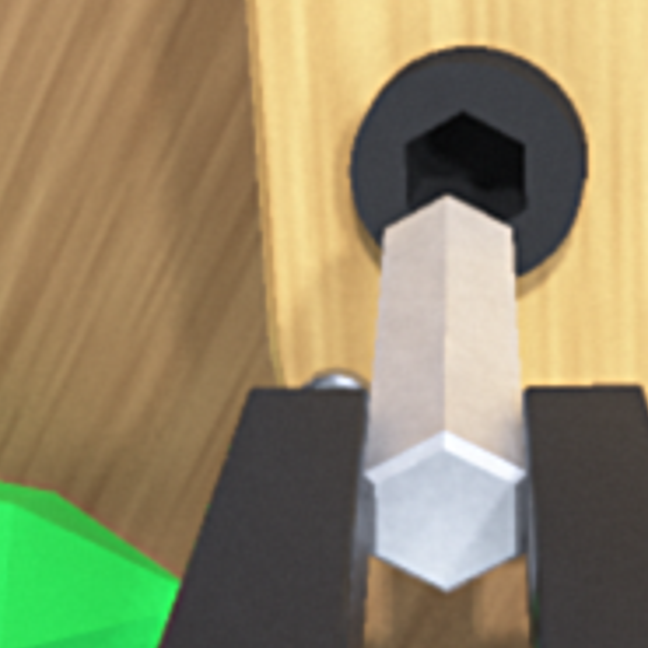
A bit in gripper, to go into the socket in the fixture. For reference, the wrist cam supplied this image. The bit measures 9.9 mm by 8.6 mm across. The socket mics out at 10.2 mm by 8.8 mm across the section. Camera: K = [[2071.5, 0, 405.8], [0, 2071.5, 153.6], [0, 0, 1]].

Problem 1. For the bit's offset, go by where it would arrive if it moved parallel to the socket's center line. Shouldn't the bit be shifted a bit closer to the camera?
Yes
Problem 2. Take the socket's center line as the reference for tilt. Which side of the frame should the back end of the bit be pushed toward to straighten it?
Left
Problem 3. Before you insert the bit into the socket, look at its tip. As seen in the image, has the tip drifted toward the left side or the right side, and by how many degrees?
The left side, 8 degrees
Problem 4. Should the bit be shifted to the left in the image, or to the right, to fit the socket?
It should be shifted to the left.
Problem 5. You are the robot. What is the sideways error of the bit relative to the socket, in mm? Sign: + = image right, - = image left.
+0.9 mm
